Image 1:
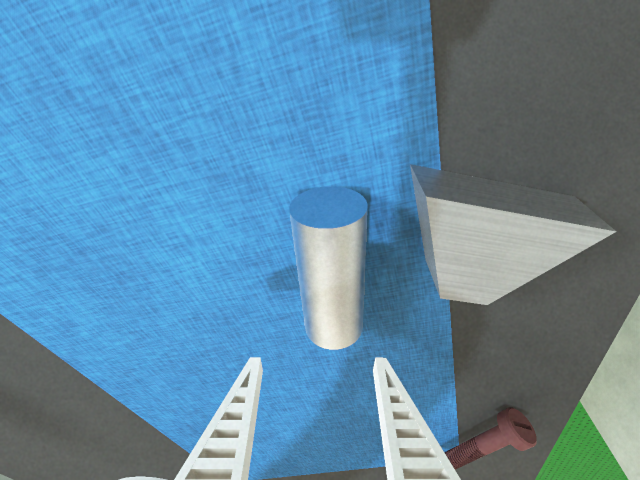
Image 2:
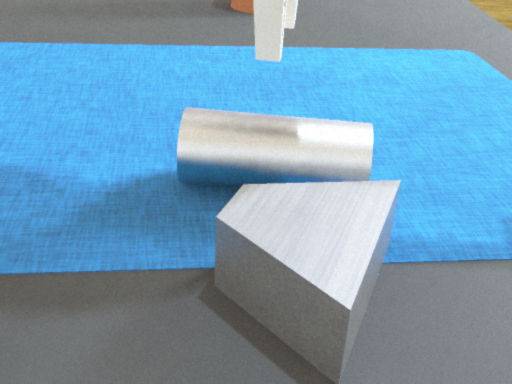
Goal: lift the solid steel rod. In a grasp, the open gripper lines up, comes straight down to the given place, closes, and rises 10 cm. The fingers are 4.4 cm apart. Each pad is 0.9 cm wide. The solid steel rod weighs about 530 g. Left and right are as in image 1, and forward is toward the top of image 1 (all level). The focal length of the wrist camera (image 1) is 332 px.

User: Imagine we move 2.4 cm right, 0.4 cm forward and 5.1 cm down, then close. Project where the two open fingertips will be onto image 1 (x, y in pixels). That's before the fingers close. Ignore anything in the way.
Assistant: (321, 266) and (408, 266)

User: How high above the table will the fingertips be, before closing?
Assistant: 1.2 cm

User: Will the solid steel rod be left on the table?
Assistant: Yes.
